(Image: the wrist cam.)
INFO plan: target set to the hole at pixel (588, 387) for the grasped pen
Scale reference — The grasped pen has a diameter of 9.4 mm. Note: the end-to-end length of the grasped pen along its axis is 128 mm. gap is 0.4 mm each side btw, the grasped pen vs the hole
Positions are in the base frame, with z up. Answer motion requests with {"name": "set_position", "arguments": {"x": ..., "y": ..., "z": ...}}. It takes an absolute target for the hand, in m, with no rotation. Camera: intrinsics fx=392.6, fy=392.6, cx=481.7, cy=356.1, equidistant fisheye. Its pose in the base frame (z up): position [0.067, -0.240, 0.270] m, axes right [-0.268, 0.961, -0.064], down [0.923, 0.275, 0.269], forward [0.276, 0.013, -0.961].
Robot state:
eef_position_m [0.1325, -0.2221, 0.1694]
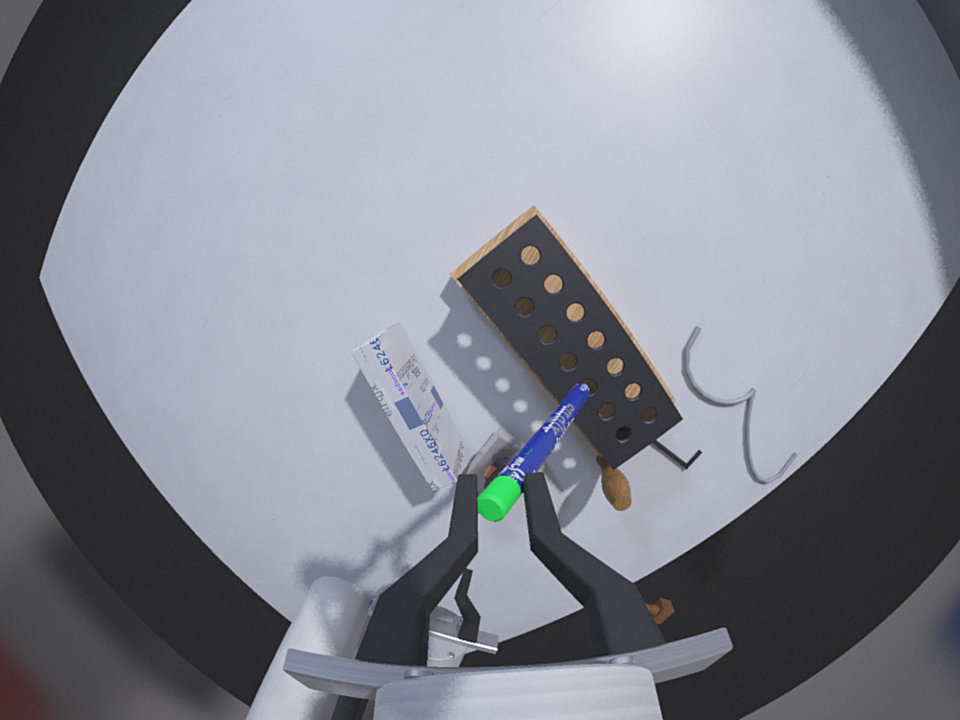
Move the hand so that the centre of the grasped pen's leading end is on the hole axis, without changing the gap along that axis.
{"name": "set_position", "arguments": {"x": 0.1376, "y": -0.2162, "z": 0.1694}}
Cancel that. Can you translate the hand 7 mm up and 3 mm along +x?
{"name": "set_position", "arguments": {"x": 0.1355, "y": -0.2221, "z": 0.1764}}
